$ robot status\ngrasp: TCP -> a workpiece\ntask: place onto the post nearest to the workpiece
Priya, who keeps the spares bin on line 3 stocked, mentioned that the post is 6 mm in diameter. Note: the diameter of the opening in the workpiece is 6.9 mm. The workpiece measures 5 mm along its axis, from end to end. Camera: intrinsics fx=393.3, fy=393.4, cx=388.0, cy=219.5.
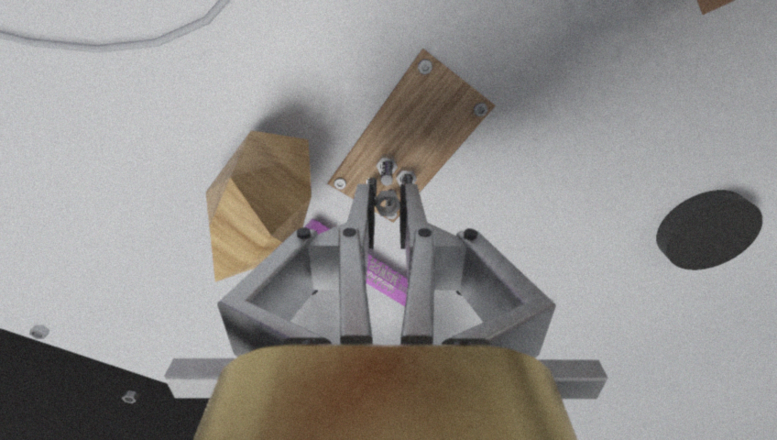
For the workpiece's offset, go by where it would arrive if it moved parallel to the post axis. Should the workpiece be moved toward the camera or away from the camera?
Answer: away from the camera
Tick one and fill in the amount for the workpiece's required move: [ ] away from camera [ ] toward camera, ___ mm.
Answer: Away from camera, 4.1 mm
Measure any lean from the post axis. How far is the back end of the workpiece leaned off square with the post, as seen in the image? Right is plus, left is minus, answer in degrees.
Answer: 8°
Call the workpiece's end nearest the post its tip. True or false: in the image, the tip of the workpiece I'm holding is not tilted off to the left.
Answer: False
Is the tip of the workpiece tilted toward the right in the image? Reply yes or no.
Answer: no
